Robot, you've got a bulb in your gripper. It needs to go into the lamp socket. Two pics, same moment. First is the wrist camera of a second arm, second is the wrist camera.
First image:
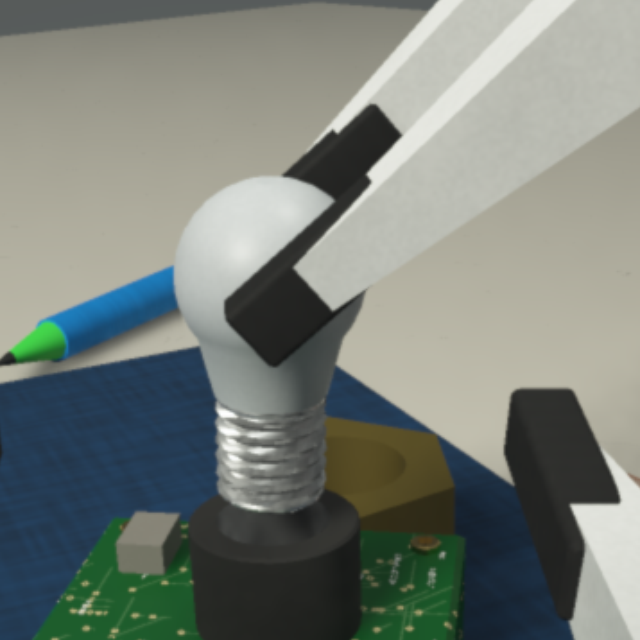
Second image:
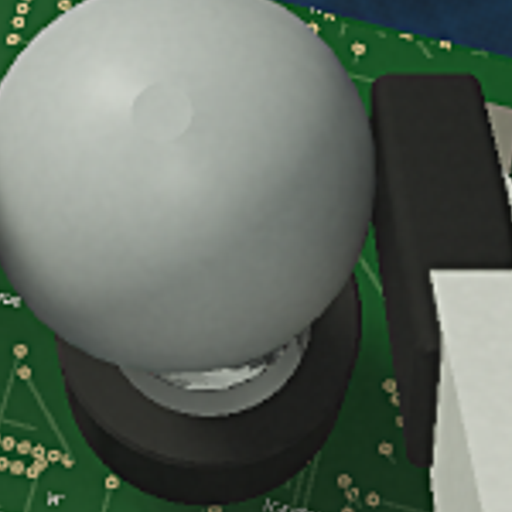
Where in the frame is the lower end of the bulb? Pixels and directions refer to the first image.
(271, 488)
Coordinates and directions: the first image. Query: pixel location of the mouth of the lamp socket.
(273, 518)
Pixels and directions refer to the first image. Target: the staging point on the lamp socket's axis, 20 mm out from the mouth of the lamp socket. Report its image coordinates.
(265, 373)
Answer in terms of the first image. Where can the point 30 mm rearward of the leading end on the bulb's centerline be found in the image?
(270, 264)
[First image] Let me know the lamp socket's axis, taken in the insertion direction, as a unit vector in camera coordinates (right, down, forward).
[0.07, 0.91, 0.41]
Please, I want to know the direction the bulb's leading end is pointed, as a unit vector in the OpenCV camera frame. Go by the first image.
[0.03, 0.88, 0.47]
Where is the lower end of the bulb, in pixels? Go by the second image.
(205, 297)
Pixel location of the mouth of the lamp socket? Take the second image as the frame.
(207, 314)
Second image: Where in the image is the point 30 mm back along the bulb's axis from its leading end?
(175, 168)
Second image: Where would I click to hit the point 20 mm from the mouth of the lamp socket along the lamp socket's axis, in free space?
(211, 229)
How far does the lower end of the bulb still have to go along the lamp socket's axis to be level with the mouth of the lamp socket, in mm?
4.4 mm
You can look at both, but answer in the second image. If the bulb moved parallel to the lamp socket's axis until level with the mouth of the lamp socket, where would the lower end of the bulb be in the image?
(205, 313)
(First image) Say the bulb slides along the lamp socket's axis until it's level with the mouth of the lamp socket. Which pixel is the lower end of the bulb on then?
(272, 518)
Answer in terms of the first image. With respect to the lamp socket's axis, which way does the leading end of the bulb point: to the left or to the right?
left
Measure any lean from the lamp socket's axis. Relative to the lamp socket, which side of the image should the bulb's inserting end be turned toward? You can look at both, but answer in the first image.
Right
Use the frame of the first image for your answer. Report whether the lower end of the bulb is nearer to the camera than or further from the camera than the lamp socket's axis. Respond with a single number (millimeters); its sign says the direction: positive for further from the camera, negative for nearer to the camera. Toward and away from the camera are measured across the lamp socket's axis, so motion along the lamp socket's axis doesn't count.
-0.2
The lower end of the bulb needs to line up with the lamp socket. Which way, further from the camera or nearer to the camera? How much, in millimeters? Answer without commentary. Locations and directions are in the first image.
further, 0.2 mm
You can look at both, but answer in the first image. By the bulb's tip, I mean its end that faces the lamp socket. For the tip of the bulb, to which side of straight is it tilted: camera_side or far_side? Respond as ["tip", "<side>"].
["tip", "far_side"]
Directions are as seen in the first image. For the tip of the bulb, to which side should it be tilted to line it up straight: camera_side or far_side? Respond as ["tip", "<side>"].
["tip", "camera_side"]
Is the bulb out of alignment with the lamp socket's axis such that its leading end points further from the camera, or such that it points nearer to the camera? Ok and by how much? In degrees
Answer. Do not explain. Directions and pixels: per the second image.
further, 2°
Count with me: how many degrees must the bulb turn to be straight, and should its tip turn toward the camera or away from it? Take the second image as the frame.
2 degrees, toward the camera.
